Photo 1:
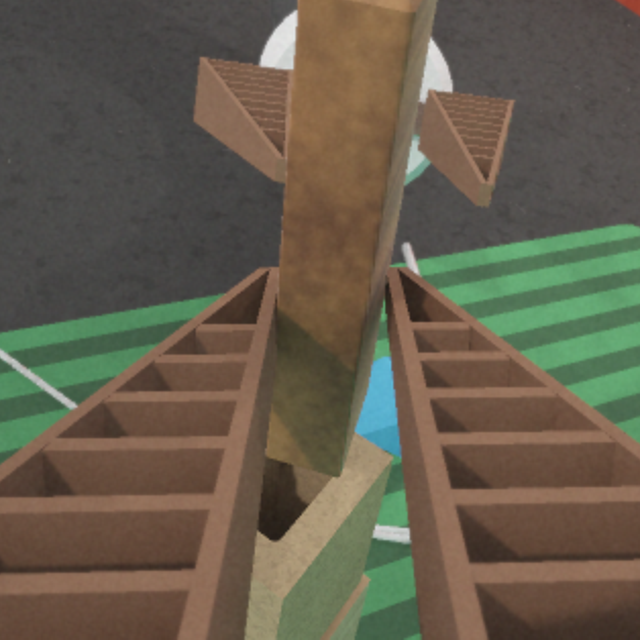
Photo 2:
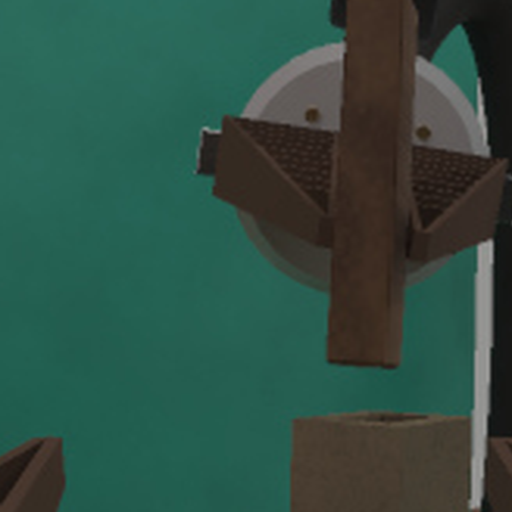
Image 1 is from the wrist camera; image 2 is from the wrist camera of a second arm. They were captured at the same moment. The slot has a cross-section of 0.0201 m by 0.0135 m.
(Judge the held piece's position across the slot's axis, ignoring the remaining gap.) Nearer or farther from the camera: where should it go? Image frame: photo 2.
farther

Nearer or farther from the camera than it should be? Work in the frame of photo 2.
nearer

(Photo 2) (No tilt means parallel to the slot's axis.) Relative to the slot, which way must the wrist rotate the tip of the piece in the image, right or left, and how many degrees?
Right, 2 degrees

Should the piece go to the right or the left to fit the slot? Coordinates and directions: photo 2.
It should go to the right.

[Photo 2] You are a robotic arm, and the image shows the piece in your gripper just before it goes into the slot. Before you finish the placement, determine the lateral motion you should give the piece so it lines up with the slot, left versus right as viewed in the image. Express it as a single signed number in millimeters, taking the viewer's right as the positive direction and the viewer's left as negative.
+5 mm

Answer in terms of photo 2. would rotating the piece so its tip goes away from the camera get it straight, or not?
yes

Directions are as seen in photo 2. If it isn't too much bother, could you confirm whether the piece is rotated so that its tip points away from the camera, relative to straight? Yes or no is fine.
No

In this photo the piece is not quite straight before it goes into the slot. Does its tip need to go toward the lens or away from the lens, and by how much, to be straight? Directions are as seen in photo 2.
Away from the lens, 3°
